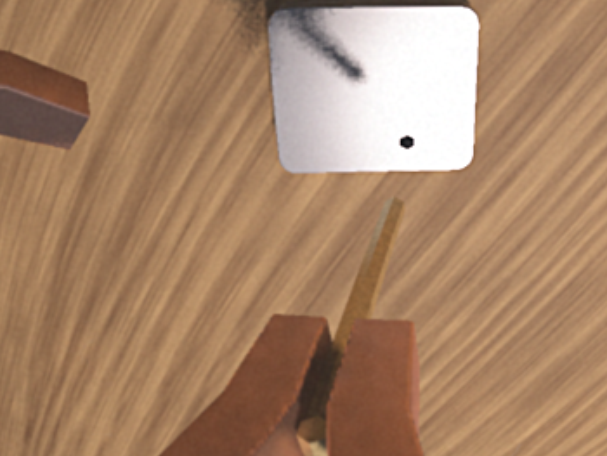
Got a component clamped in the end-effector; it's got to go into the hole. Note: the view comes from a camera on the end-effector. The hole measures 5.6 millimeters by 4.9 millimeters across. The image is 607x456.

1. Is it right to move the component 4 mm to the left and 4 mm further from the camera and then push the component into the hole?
No. That move goes the wrong way. Swing the component's rear end 11° to the right, pivoting on its tip. Roll it 4° clockwise, as seen from its rear end. Shift the component 4 mm to the right and 4 mm further from the camera. Then push it straight in.
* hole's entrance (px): (407, 142)
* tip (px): (395, 205)
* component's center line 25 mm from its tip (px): (373, 268)
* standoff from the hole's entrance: 44 mm
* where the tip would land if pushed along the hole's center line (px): (392, 131)
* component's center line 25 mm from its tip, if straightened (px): (398, 269)
